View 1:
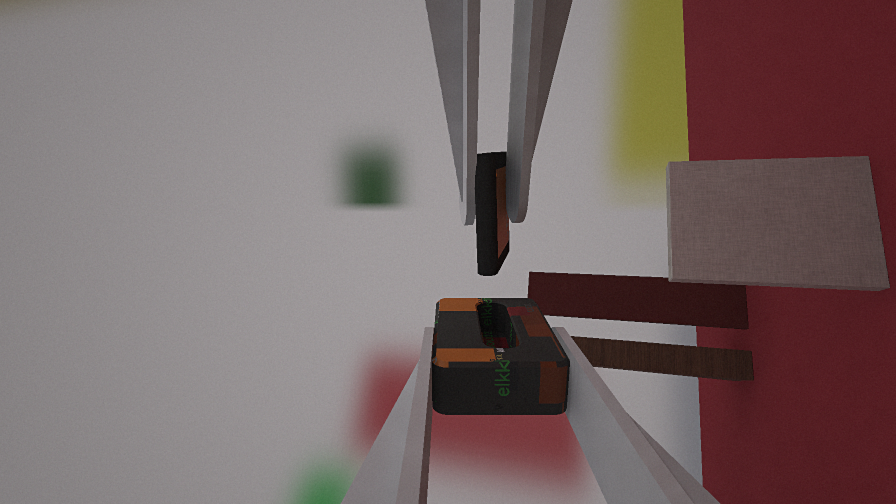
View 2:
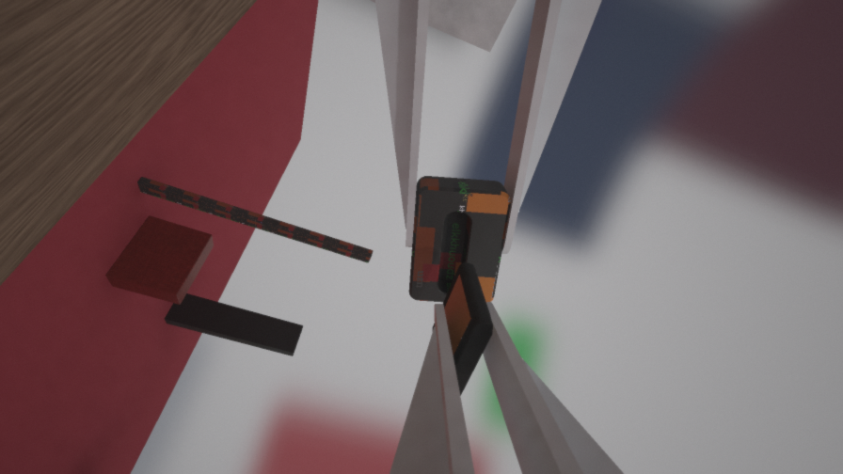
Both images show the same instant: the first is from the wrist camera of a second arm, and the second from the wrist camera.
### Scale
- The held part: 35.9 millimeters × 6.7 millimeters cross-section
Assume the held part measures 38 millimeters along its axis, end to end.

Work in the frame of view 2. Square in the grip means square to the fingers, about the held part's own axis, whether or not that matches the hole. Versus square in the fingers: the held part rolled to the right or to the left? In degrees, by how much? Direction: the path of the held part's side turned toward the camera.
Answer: Right, 21°
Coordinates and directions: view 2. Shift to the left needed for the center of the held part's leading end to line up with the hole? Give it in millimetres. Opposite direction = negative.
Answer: -2.7
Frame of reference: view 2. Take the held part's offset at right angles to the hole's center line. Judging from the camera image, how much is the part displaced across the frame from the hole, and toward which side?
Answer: 2.7 mm toward the left
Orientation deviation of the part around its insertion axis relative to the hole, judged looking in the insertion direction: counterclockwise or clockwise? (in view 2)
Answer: clockwise
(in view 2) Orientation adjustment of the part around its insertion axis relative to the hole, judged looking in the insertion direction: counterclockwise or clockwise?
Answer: counterclockwise
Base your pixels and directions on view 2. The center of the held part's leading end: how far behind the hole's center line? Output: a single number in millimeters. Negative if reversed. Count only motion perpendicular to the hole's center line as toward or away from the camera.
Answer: 10.6
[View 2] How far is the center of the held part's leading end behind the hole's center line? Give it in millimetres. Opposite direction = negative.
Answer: 10.6
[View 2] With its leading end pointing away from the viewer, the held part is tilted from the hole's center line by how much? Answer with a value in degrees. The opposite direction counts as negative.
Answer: 0
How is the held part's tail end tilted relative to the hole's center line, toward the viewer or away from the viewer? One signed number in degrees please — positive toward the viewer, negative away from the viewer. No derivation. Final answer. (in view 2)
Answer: 0
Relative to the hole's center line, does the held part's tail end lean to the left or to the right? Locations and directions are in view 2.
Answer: Right
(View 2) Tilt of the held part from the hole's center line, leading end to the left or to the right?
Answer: Left
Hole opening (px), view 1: (495, 321)
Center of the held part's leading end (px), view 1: (495, 261)
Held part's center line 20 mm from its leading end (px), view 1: (493, 206)
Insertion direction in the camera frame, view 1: [0.00, 0.97, 0.23]
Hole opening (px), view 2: (453, 255)
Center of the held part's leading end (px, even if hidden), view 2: (452, 299)
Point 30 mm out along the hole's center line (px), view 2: (458, 292)
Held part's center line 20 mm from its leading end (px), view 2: (458, 330)
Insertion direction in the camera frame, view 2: [0.01, -0.42, 0.91]
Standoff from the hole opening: 18.3 mm
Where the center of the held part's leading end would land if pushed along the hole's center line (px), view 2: (450, 276)
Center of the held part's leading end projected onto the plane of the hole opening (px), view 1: (493, 309)
